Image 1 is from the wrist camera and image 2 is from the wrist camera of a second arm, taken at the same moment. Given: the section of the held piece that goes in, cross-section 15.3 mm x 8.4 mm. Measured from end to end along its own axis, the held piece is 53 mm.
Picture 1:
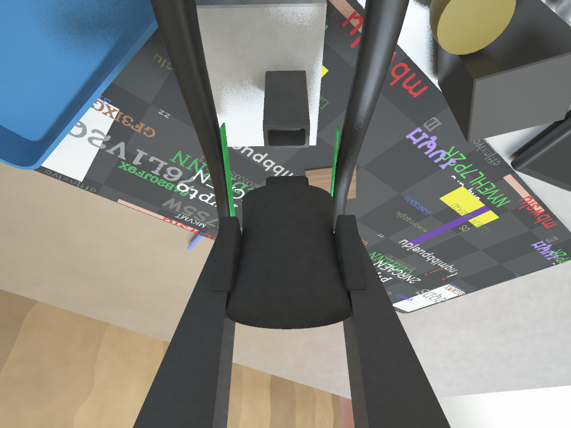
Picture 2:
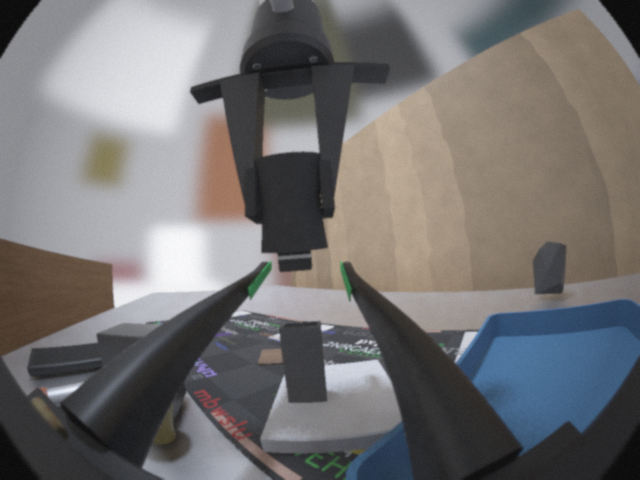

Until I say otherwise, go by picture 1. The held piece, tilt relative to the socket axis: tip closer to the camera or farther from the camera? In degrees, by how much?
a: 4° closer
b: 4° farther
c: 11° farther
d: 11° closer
c
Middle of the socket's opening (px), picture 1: (286, 137)
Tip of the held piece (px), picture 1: (287, 184)
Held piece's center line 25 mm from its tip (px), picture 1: (287, 233)
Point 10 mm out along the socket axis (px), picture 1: (286, 154)
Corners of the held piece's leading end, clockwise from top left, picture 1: (266, 176), (307, 175), (306, 193), (268, 193)
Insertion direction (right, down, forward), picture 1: [-0.01, -0.80, 0.60]
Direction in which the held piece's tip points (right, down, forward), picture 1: [0.00, -0.67, 0.74]
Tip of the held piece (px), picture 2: (296, 269)
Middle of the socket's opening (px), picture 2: (300, 324)
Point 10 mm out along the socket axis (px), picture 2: (298, 303)
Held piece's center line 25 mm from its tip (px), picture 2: (291, 216)
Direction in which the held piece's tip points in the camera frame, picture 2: [0.08, 0.99, 0.07]
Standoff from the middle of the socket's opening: 26.2 mm
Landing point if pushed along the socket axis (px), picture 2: (300, 324)
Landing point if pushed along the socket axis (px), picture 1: (286, 137)
